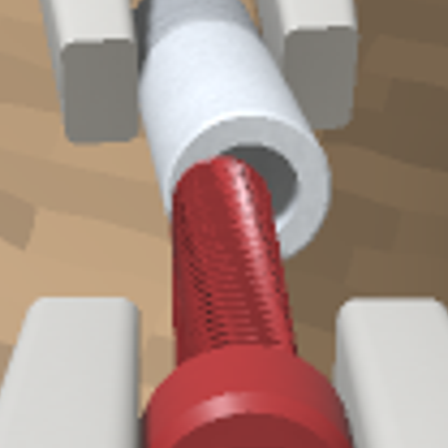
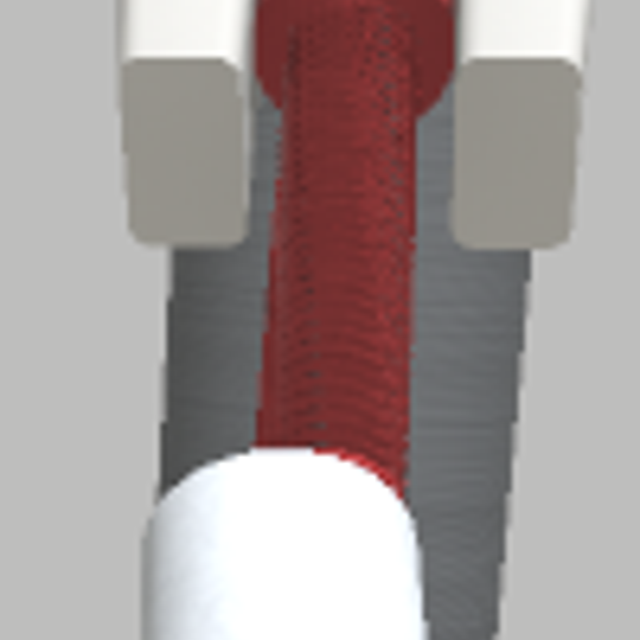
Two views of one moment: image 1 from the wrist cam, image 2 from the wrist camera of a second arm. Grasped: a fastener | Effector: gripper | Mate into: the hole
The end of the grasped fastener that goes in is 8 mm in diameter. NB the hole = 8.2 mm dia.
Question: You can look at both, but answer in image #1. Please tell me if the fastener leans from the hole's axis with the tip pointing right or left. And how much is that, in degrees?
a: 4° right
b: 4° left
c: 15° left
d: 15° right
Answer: a

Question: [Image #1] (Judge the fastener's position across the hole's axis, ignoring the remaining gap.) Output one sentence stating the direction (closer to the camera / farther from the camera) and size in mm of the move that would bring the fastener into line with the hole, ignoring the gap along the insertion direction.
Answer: Move it 0.9 mm farther from the camera.

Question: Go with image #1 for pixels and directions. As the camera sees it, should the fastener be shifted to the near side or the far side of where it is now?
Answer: the far side
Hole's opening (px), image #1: (248, 192)
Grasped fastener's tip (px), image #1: (220, 202)
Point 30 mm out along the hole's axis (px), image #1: (305, 339)
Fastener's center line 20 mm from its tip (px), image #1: (230, 299)
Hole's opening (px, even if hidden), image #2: (278, 550)
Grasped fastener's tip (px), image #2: (327, 516)
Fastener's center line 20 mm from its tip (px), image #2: (341, 271)
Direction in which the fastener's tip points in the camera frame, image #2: [-0.06, 0.75, -0.66]
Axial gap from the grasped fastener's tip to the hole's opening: 2.3 mm
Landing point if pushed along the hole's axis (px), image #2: (329, 547)
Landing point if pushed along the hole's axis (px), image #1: (217, 192)

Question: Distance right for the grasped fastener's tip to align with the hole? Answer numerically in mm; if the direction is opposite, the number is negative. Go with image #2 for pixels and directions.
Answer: -2.5
